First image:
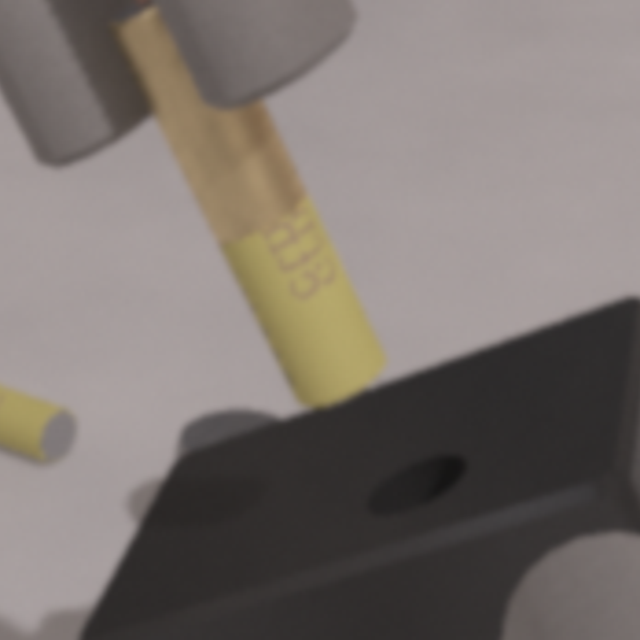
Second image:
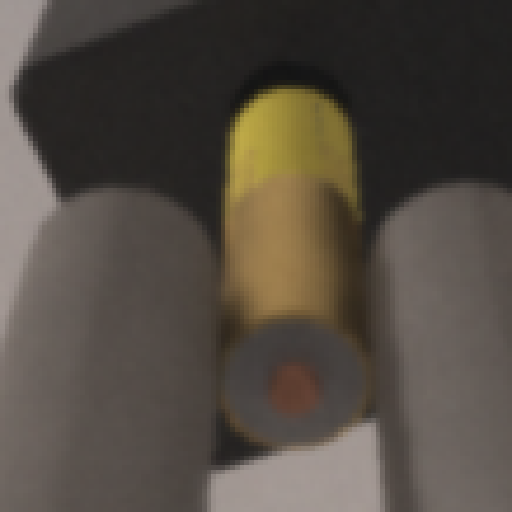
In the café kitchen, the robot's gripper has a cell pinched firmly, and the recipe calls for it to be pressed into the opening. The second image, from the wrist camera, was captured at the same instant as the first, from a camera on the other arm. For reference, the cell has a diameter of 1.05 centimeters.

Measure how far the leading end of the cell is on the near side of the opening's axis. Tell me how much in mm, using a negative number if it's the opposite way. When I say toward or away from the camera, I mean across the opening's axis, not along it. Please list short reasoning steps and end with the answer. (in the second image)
The second image: tip at [291, 143], opening at [290, 119]
The first image: tip at [343, 383], opening at [416, 484]
Let g be the gap along the axis, d the offset away from the second image's camera, and s the offset to the right in the second image
s ≈ 0.1 mm
In the second image it looks 2.1 mm out along the axis: 0.35 g + 0.94 d = 2.1
In the first image it looks 13.0 mm out along the axis: 0.92 g + 0.29 d + 0.25 s = 13.0
Solving: g = 15.2 mm, d = -3.4 mm
Answer: +3.4
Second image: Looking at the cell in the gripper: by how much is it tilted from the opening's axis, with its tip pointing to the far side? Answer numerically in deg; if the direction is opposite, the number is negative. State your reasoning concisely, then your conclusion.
If it were straight, the cell would be seen about 21° from end-on
It's seen about 21° from end-on
Its rear end leans 21 - 21 = 0°
Answer: 0
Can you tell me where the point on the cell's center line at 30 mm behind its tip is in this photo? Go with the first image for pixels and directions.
[217, 127]
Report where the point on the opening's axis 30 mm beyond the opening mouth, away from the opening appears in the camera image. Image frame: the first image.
[299, 243]
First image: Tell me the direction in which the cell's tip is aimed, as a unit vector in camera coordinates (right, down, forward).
[0.46, 0.81, 0.36]
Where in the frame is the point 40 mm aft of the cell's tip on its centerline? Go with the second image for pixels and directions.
[294, 356]
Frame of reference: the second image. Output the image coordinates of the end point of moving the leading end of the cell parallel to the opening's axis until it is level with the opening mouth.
[291, 86]
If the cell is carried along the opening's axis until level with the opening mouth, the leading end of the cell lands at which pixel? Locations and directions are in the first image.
[401, 502]
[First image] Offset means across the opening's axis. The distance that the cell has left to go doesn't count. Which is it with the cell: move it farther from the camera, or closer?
Move it farther from the camera, 2.5 mm.
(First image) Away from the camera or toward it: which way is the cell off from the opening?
toward
